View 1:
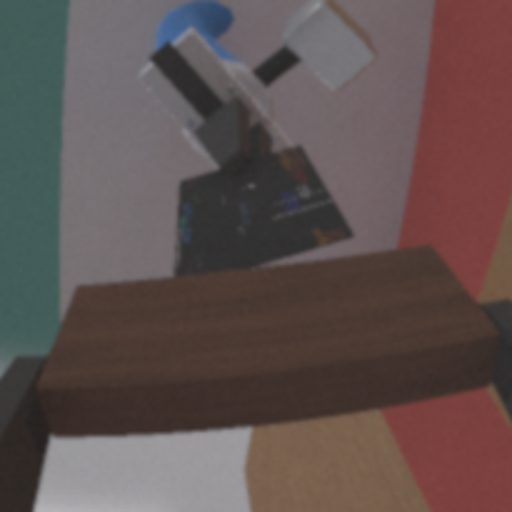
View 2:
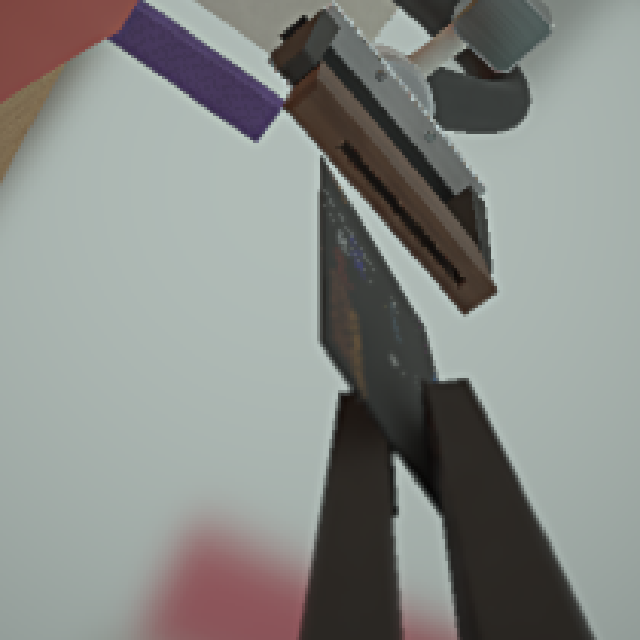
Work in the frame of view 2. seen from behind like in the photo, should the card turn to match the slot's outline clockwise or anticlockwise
anticlockwise

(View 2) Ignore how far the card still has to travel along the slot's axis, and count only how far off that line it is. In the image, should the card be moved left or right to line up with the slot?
Right

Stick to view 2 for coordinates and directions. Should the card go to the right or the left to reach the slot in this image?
The right

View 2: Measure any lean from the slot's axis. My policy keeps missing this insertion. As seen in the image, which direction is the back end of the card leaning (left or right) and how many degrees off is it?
Right, 2 degrees

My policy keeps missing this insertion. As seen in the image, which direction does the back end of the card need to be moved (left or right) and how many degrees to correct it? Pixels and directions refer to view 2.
Left, 2 degrees

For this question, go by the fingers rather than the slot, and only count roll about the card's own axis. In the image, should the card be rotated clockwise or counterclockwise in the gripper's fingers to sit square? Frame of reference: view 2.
clockwise

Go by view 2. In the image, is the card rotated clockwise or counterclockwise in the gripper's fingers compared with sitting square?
counterclockwise

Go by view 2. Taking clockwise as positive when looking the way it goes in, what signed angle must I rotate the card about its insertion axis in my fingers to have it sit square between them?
23°

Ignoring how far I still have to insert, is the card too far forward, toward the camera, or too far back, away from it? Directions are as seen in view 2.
It's too far forward.

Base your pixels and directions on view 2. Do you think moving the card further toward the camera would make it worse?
Yes

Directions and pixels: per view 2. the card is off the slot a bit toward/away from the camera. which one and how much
toward, 3.0 mm
